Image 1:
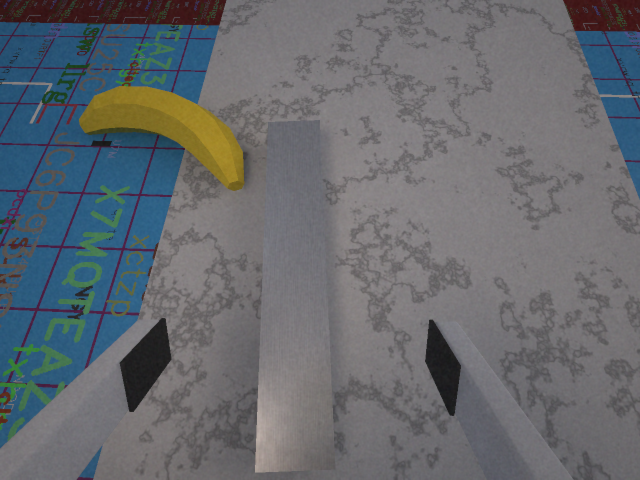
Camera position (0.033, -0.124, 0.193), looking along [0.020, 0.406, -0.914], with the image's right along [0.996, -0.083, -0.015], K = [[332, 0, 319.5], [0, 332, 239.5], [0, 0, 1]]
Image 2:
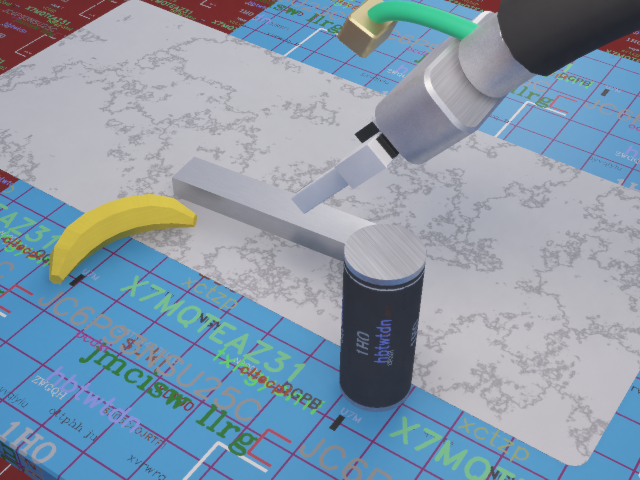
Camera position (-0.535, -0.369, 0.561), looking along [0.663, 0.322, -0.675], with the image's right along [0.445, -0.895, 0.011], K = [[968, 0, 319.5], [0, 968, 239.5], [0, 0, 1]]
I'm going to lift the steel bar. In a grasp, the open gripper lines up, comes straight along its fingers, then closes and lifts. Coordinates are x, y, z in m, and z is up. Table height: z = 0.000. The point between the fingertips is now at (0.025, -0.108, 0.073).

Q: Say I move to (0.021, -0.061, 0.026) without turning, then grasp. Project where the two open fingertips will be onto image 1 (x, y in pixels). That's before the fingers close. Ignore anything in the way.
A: (208, 260) and (376, 260)

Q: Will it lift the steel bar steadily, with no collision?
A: No
